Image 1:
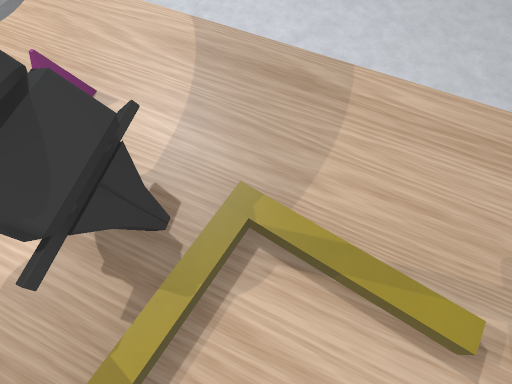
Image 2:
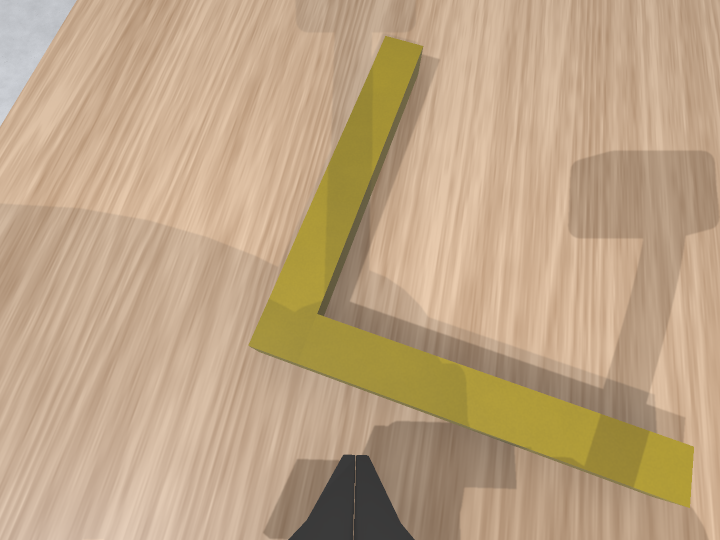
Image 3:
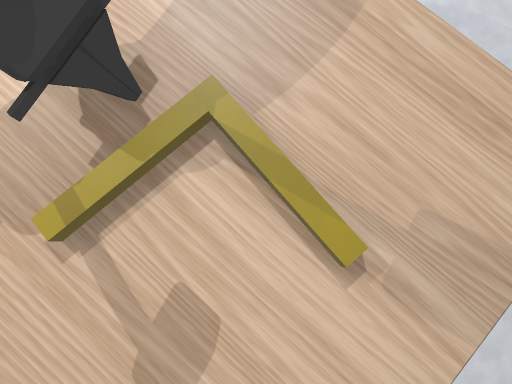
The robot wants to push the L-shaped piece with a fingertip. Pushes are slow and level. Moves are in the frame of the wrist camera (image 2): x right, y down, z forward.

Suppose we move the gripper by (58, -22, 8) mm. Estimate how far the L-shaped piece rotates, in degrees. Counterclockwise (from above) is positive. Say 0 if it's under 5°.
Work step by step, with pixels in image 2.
The push goes from (355, 469) to (521, 394).
In image 2, it goes mostly right.
The center of mass is at (404, 276).
The push's line passes below the center of mass.
Pushing right, below the center of mass, turns it counterclockwise.
Answer: 13
